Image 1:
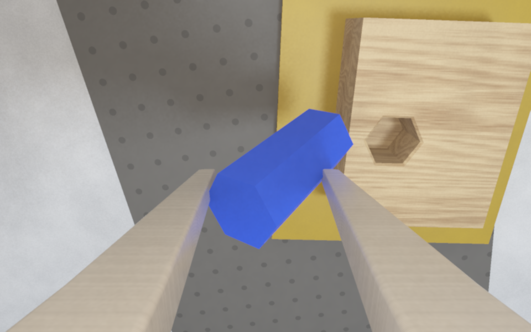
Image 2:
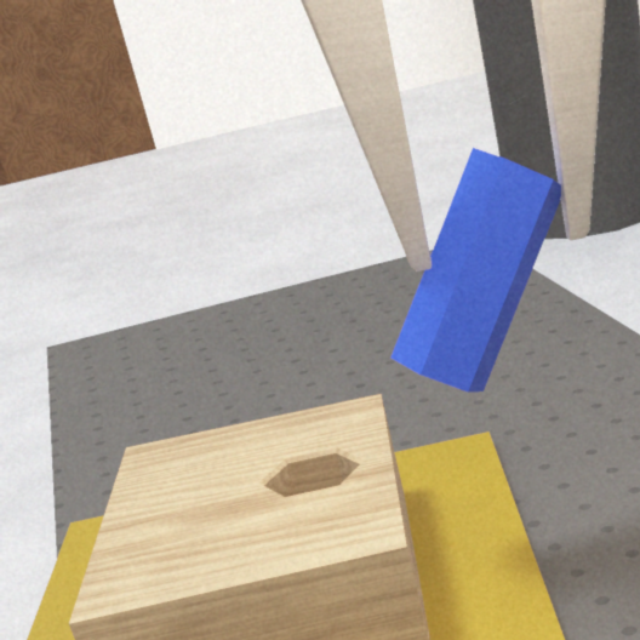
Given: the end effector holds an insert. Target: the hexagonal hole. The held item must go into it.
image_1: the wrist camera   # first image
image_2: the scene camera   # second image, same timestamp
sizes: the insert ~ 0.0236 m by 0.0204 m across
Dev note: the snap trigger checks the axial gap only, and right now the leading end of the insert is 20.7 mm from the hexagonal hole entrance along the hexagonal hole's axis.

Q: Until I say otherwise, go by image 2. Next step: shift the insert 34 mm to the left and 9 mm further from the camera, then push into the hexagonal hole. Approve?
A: No. Swing the insert's tail end 34 degrees to the left and 10 degrees nearer to the camera, pivoting on its tip. Then make that move, and slide it straight in.

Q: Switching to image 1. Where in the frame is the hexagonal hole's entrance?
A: [393, 141]

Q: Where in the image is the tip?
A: [322, 137]

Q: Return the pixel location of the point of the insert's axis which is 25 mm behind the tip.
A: [289, 167]

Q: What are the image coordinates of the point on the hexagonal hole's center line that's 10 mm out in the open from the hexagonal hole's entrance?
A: [402, 149]

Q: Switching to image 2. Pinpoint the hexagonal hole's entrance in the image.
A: [311, 471]

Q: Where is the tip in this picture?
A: [437, 374]

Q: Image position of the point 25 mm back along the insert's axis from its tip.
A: [476, 276]

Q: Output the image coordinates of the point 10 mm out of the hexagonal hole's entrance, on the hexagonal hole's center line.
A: [301, 434]

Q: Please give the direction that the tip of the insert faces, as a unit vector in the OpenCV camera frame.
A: [-0.38, 0.92, 0.14]

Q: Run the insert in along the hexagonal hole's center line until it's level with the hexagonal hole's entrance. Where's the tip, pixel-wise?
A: [453, 453]

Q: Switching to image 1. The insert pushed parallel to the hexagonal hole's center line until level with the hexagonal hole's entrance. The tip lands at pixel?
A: [315, 122]
